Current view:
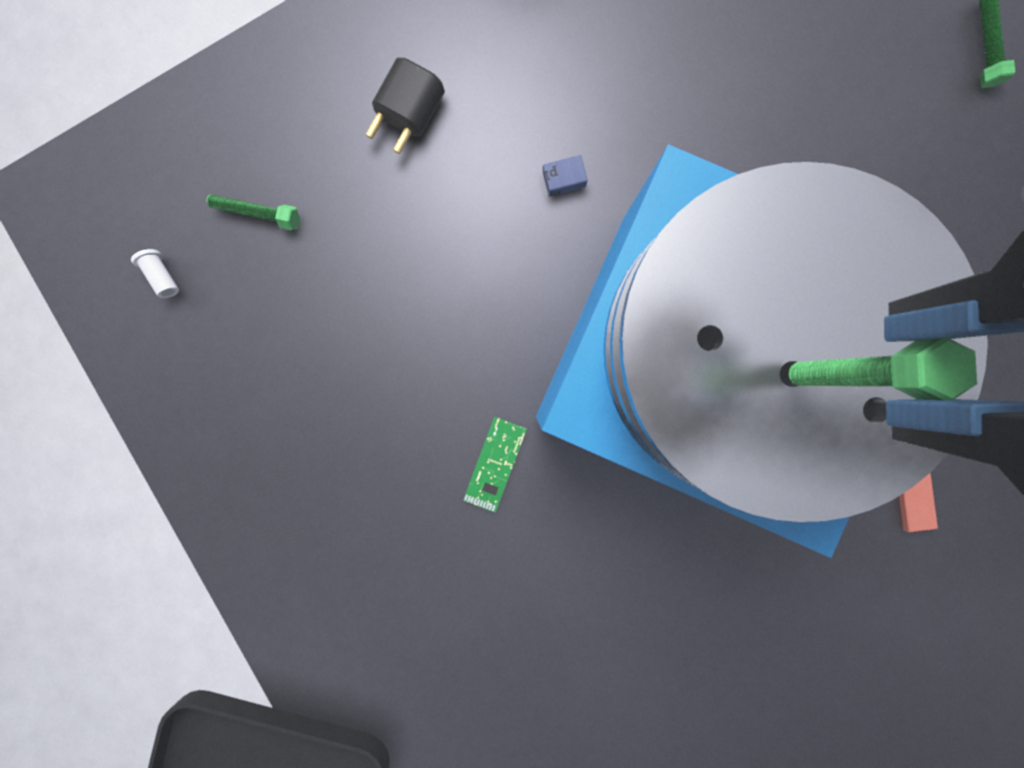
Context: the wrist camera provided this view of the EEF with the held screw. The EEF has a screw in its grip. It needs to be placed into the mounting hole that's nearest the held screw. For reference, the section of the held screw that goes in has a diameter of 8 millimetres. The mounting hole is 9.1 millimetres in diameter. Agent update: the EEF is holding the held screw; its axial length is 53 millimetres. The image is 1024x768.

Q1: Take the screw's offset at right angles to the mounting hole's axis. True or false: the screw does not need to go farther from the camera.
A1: False
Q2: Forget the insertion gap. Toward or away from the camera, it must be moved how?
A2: Away from the camera
